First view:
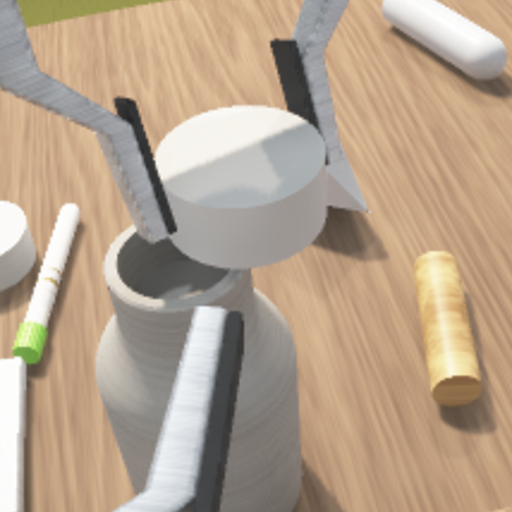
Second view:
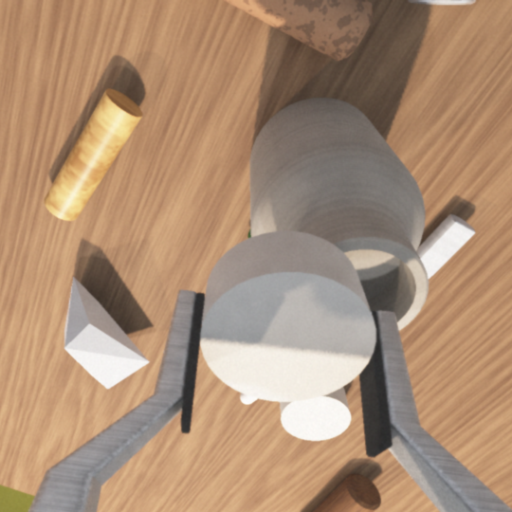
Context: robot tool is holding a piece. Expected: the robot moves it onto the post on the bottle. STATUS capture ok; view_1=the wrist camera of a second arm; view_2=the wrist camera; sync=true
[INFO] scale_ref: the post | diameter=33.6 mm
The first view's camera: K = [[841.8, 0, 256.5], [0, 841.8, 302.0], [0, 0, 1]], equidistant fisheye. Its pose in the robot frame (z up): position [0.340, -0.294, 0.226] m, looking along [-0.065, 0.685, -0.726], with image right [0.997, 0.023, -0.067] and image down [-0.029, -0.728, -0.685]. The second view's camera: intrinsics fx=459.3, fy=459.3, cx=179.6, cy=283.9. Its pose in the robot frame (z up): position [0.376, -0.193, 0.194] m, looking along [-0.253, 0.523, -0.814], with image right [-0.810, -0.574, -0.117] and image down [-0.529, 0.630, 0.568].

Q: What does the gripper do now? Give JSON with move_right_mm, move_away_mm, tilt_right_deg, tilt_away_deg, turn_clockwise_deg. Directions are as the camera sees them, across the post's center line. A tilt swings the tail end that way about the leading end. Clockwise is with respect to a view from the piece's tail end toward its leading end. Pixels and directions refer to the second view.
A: {"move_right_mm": 18.1, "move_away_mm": 6.5, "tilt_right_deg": 0, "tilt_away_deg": 0, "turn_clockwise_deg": 0}
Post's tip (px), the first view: (175, 255)
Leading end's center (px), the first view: (245, 213)
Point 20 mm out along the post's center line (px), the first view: (163, 187)
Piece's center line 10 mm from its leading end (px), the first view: (242, 179)
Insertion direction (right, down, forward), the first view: [0.07, 0.68, 0.73]
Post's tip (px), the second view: (357, 296)
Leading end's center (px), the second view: (280, 296)
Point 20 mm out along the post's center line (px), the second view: (375, 351)
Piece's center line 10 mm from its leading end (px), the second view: (283, 322)
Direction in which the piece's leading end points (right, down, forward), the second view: [0.12, -0.57, 0.81]
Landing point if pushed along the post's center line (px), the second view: (280, 290)
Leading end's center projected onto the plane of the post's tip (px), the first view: (246, 221)

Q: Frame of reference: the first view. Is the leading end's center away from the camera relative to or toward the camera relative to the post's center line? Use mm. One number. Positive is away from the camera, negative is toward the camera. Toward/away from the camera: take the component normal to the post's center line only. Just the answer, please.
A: 8.4

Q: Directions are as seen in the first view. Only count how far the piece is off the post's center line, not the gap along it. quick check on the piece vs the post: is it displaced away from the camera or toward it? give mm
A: away from the camera, 8.4 mm

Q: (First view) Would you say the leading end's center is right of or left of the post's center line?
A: Right
